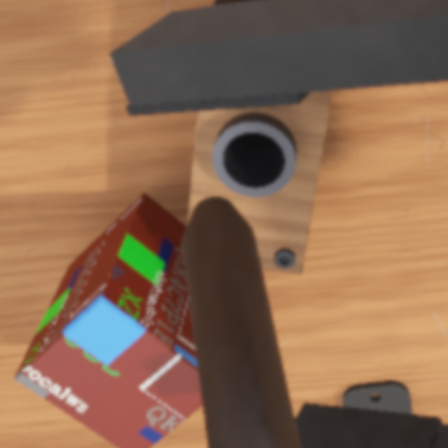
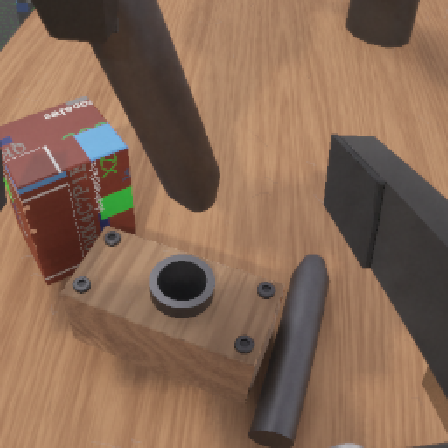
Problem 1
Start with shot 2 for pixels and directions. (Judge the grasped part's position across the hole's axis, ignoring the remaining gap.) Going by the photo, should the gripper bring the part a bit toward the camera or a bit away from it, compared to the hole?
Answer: A bit toward the camera, 4.9 mm.

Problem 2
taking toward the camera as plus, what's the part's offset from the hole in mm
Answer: -4.9 mm

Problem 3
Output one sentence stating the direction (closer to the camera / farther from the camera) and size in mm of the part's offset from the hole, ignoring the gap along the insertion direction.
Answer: The part is 4.9 mm farther from the camera.

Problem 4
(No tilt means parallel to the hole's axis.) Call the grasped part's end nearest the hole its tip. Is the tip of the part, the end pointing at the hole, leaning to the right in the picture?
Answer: Yes

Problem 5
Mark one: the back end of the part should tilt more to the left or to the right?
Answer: right

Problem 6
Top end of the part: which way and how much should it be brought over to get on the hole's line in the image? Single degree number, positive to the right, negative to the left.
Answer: 15°

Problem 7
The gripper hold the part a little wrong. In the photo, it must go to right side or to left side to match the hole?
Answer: Left side

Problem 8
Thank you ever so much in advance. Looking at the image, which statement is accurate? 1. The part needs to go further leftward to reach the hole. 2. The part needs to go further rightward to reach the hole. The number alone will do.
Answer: 1

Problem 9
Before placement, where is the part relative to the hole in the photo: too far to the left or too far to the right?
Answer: It's too far to the right.

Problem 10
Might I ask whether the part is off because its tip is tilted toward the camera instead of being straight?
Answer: No

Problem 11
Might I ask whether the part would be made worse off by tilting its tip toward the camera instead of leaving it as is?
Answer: No

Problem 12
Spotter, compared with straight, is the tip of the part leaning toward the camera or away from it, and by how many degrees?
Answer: Away from the camera, 10°
